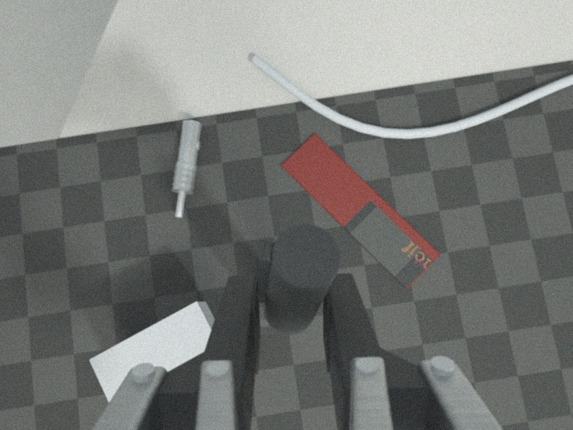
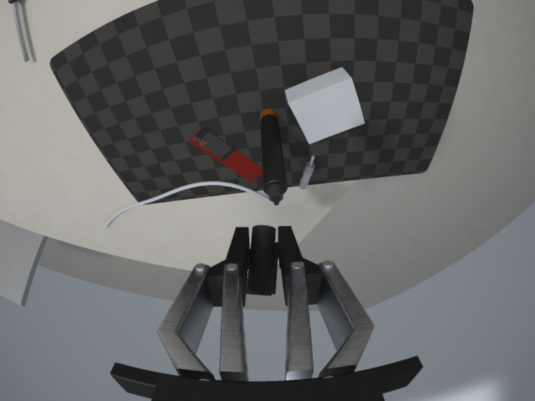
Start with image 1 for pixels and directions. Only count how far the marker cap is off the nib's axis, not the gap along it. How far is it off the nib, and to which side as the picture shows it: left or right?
9.5 mm to the right
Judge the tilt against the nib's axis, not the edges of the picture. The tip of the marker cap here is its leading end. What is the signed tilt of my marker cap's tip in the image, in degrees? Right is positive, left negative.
-6°
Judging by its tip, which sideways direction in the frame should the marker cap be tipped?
Right
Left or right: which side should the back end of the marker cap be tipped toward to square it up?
Left
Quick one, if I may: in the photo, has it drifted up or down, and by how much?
Up, 1.1 mm
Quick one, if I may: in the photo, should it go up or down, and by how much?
Down, 1.1 mm
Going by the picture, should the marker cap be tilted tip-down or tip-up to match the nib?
tip-up
